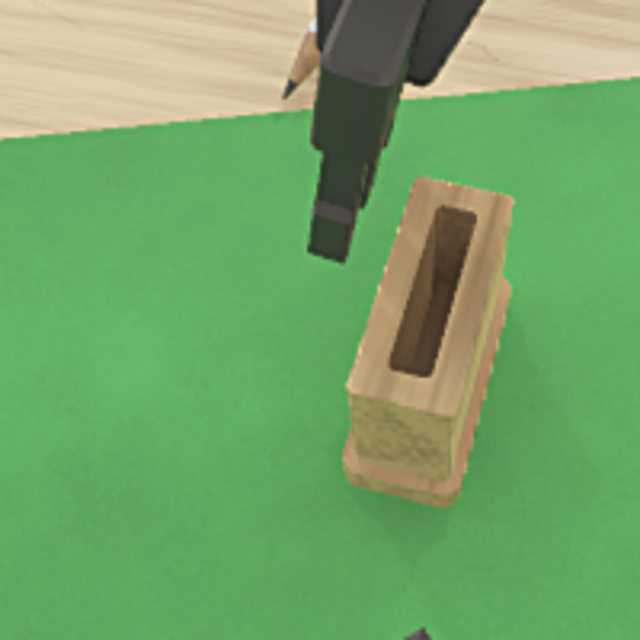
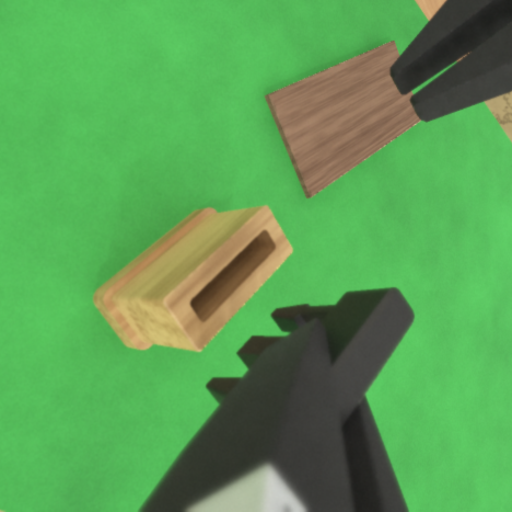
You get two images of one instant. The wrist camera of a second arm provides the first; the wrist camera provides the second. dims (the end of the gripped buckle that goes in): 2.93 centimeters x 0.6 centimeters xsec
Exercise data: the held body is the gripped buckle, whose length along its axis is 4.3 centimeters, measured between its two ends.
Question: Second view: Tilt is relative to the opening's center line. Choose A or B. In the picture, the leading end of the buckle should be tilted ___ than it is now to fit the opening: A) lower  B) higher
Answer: B
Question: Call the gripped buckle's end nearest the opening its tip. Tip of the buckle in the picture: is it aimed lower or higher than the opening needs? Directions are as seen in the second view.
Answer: lower
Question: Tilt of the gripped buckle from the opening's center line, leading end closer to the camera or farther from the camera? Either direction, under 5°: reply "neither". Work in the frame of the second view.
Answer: farther
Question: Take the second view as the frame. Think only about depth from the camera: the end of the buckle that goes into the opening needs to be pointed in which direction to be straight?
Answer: Toward the camera
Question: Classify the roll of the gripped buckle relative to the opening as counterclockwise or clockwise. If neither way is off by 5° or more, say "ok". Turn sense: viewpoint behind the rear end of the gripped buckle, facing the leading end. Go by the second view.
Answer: ok
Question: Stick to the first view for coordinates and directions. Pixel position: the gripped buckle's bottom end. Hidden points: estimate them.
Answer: (350, 191)
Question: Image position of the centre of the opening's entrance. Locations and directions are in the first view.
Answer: (434, 288)
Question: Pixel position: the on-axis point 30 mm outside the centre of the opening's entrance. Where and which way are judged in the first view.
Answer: (440, 166)
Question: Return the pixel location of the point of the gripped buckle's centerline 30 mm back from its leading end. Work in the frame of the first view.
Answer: (378, 51)
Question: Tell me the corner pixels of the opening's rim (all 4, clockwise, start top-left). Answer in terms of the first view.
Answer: (437, 203), (479, 213), (431, 380), (385, 369)
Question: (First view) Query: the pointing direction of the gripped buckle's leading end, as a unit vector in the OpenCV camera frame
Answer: [-0.17, 0.47, 0.86]
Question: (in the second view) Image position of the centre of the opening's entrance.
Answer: (236, 272)
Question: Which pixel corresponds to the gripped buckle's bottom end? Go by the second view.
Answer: (250, 353)
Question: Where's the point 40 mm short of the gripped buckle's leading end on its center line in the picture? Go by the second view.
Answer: (357, 360)
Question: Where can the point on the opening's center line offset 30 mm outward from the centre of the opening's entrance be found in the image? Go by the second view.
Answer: (320, 271)
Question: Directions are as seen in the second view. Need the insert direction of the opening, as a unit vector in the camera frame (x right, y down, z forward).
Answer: [-0.71, 0.13, 0.69]
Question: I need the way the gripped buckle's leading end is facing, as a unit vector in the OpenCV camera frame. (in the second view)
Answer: [-0.60, 0.22, 0.77]
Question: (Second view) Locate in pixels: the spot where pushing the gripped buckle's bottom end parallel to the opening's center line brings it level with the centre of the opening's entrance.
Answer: (240, 351)
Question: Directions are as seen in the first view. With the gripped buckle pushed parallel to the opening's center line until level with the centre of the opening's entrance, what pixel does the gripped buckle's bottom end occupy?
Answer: (351, 206)
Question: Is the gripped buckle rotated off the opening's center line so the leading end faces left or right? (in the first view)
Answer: left
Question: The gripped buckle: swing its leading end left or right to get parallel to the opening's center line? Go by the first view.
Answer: right
